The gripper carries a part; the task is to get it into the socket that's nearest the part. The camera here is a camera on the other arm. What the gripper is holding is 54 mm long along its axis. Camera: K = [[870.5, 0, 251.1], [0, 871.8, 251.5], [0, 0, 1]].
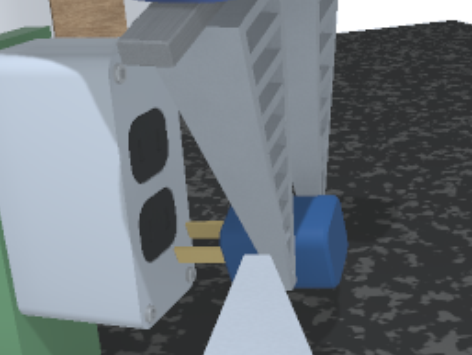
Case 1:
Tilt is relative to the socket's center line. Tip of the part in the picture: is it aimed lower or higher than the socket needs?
lower
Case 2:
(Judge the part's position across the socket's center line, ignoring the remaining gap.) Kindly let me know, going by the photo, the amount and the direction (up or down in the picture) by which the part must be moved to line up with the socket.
Up, 5.4 mm
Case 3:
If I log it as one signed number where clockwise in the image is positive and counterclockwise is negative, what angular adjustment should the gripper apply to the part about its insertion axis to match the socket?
19.5°
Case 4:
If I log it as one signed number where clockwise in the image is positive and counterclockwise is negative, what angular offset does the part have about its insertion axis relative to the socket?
-19.5°
